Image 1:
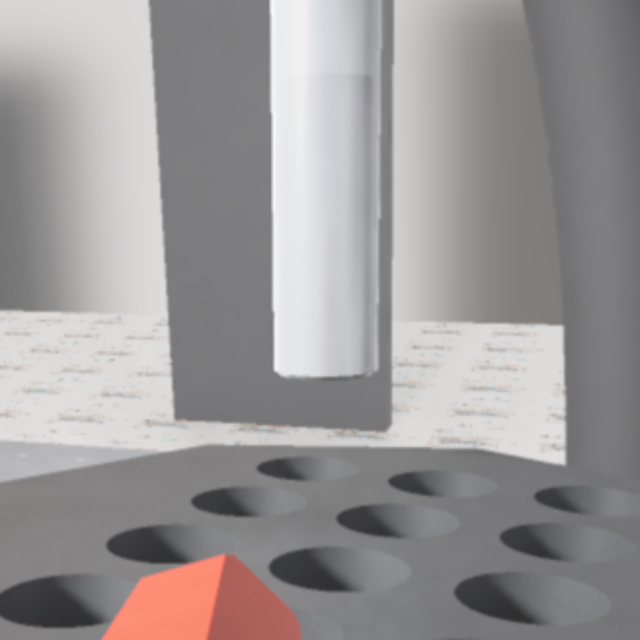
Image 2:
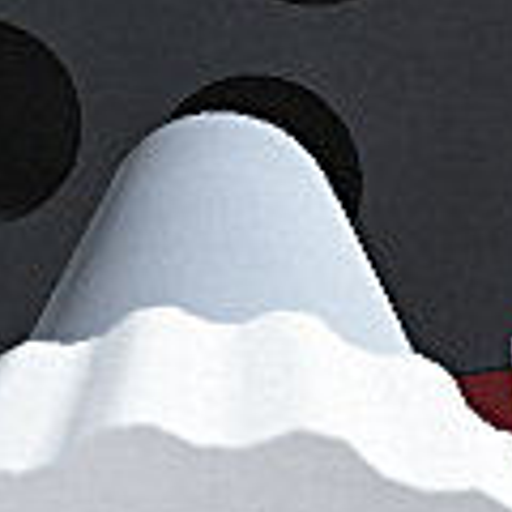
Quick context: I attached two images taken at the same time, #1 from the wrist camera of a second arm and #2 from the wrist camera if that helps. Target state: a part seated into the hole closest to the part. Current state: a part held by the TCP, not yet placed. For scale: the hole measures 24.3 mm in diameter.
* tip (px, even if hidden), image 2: [220, 231]
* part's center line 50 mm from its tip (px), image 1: [326, 149]
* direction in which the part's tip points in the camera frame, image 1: [0.01, 0.97, 0.23]
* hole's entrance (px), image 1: [307, 468]
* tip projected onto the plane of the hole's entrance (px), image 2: [224, 199]
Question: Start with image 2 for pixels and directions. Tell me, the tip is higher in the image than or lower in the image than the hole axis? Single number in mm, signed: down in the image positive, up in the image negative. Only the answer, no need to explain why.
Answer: +2.3
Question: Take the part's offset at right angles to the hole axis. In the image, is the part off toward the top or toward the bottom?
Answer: Bottom
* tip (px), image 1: [326, 373]
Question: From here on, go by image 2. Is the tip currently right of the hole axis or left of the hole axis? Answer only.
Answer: left
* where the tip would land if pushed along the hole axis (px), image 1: [324, 467]
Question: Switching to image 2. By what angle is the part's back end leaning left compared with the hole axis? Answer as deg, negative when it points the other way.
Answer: -1
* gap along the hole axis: 22.5 mm
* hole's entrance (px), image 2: [255, 182]
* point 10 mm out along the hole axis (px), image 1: [308, 426]
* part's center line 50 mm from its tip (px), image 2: [219, 351]
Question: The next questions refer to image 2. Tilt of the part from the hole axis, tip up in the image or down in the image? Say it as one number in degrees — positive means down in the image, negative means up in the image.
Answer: 0
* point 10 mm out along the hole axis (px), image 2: [256, 193]
